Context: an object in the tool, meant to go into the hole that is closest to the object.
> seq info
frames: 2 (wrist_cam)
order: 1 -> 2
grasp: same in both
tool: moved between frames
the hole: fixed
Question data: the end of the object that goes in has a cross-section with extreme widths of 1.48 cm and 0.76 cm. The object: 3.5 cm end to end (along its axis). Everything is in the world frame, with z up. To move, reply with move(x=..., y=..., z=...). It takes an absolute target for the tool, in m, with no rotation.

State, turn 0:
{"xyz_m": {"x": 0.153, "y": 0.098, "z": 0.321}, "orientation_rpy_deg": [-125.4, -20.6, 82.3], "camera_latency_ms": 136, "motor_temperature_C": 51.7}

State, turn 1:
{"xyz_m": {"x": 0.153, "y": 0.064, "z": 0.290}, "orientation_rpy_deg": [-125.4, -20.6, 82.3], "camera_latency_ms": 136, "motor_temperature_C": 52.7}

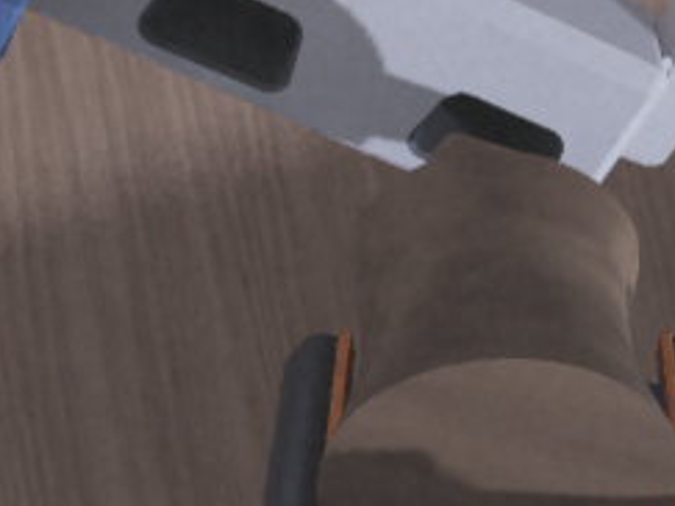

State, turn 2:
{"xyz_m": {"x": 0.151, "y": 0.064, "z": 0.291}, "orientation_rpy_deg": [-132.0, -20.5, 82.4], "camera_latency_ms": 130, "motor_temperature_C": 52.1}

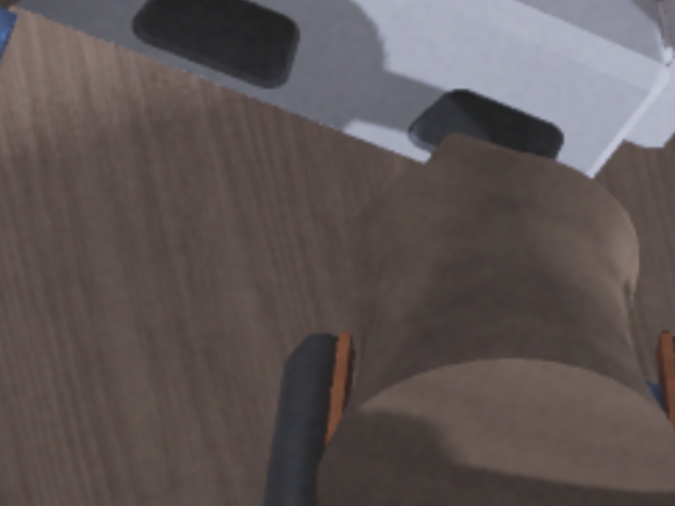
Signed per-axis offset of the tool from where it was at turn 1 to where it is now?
{"x": -0.002, "y": 0.000, "z": 0.001}
